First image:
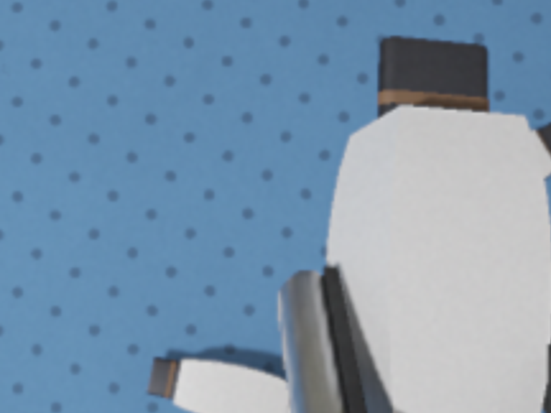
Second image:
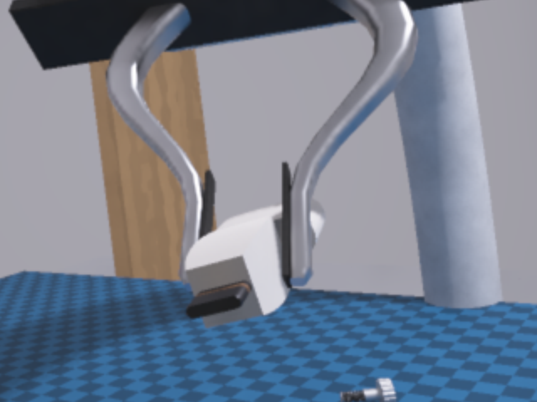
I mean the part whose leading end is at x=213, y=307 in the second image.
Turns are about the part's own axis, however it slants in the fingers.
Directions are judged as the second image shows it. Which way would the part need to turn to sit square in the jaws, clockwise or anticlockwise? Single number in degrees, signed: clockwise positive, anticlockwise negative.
12

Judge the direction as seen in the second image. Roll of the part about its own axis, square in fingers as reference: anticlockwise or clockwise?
anticlockwise

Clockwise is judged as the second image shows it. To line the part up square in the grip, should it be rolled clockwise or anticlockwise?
clockwise
